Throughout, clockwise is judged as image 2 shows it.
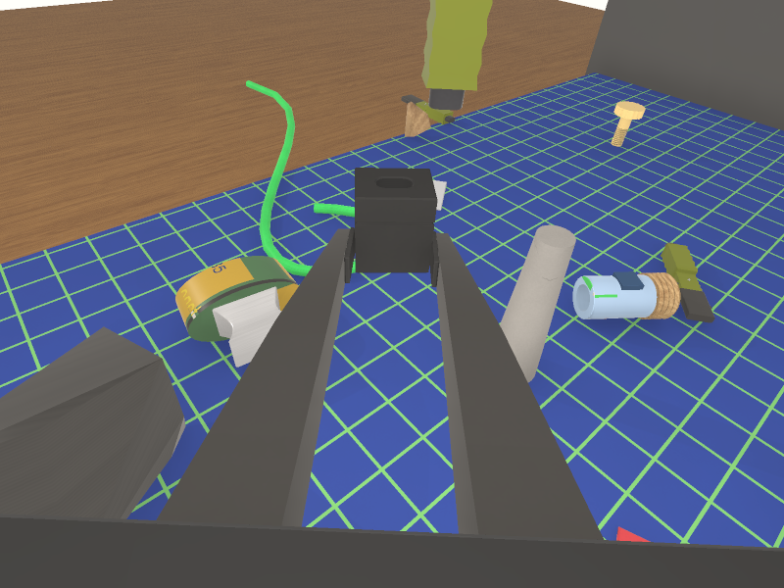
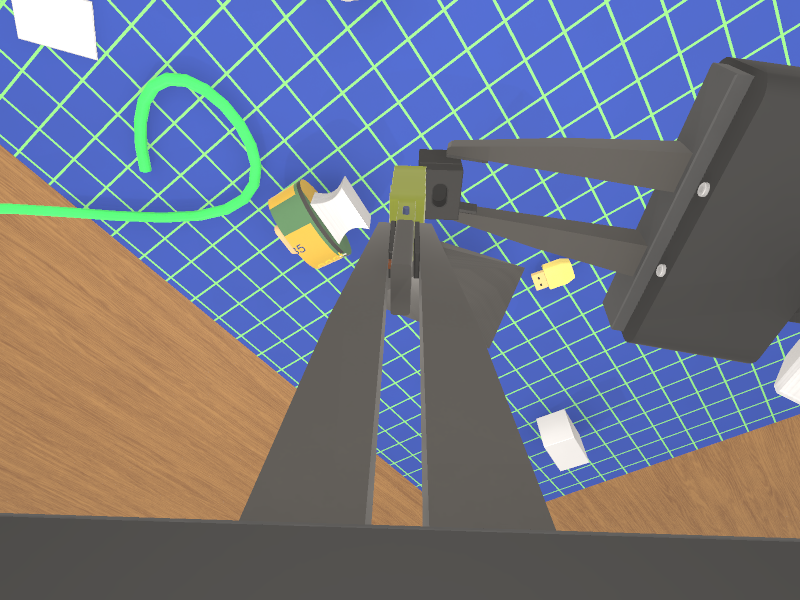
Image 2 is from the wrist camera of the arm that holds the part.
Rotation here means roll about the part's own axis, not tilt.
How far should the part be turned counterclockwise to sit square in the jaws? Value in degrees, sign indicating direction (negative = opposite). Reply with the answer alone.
0
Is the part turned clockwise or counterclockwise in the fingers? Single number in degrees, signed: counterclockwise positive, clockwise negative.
0
